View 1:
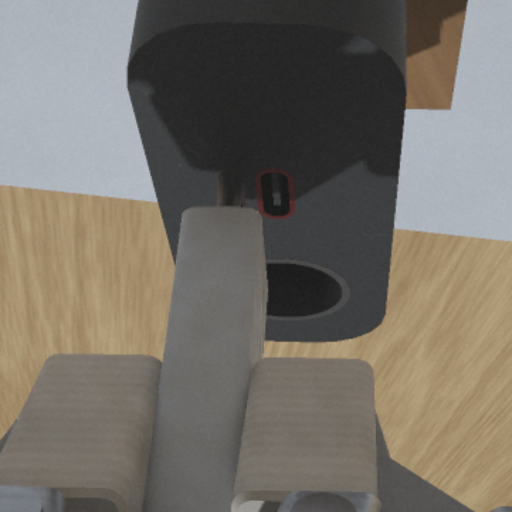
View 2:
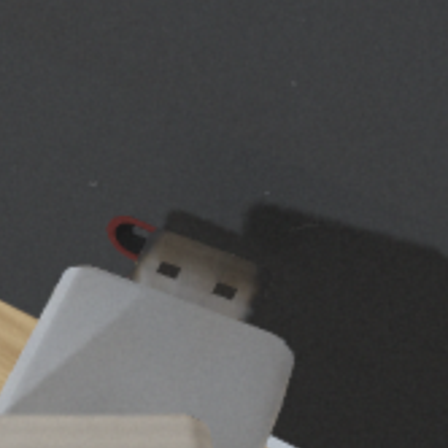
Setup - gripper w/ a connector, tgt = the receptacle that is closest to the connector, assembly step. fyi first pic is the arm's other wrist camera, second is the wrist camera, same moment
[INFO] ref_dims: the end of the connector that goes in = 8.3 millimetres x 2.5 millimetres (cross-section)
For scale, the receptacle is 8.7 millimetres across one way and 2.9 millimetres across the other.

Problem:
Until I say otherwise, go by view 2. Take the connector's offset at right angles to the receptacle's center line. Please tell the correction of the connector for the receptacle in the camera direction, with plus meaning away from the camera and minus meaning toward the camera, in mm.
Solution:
+5 mm
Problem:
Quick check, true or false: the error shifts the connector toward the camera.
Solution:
True
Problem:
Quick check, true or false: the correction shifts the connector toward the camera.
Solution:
False
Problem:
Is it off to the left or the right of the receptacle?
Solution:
right
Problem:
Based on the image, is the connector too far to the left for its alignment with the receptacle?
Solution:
No
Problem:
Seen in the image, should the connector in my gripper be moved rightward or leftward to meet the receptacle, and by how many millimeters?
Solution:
Leftward, 2 mm
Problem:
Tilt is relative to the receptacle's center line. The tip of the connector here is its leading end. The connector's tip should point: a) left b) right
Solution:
b
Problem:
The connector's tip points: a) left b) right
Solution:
a
